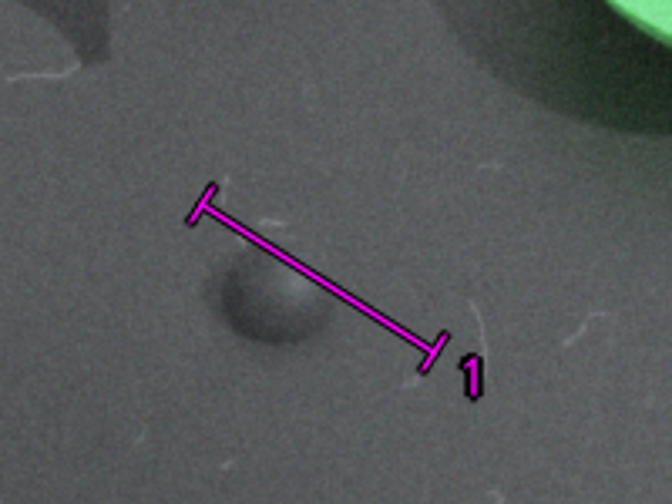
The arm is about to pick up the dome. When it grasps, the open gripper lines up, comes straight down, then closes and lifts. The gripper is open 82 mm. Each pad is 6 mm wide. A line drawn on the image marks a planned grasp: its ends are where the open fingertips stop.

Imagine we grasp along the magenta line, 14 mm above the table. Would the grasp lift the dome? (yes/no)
no
